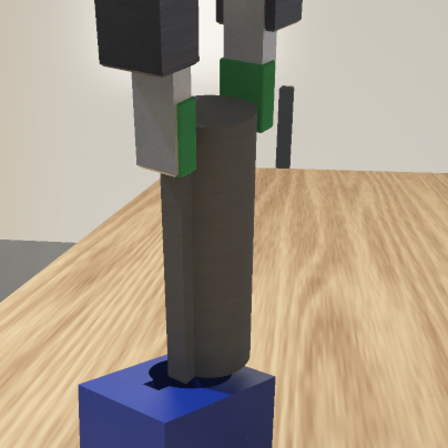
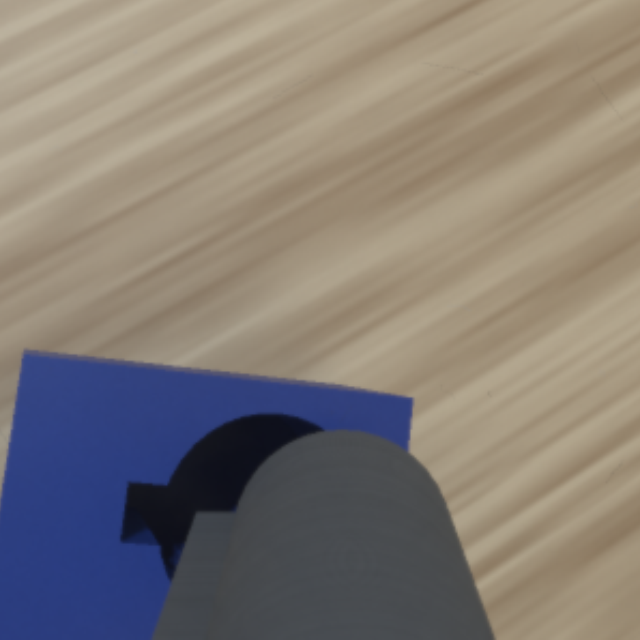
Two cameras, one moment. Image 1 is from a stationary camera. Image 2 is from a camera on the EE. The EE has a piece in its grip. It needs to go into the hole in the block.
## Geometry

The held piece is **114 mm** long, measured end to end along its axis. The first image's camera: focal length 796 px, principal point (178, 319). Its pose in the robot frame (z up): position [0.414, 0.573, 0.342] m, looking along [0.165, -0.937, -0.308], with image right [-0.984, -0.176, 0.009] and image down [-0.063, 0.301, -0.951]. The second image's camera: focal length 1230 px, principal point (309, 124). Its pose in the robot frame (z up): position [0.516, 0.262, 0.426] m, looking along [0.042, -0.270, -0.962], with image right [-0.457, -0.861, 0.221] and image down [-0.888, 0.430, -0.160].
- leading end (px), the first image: (209, 353)
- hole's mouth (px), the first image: (190, 372)
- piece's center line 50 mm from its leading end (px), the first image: (208, 257)
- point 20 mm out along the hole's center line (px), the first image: (190, 330)
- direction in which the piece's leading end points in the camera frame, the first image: [0.03, 0.84, 0.55]
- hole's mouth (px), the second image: (267, 524)
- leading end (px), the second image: (342, 540)
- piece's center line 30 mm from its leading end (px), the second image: (345, 604)
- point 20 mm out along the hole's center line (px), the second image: (291, 544)
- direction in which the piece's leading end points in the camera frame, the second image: [0.01, 0.03, 1.00]
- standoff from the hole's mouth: 6.5 mm
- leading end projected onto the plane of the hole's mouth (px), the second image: (333, 534)
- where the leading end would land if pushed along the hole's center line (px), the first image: (209, 366)
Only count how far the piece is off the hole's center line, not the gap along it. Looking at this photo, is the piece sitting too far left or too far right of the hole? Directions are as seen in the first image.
It's sitting too far right.
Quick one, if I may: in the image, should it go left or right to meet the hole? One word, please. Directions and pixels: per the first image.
left
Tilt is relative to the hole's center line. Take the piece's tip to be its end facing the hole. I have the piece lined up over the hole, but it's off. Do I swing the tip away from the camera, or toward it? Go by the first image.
Toward the camera.
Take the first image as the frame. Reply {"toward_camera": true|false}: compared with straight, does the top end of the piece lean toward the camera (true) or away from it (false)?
{"toward_camera": true}
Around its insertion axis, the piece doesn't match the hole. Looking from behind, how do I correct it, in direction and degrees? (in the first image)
Clockwise by 8°
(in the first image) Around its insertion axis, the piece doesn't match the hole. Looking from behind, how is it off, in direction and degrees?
Counter-clockwise by 8°
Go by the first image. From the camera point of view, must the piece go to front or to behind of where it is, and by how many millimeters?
To front, 8.2 mm
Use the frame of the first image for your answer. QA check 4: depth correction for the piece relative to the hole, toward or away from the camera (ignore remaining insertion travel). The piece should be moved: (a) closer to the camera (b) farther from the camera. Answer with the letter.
a
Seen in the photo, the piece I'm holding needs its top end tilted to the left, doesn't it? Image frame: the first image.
No
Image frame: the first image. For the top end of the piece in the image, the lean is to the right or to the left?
left
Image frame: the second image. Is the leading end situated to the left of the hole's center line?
no
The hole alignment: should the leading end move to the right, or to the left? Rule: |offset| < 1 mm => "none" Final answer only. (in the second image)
left
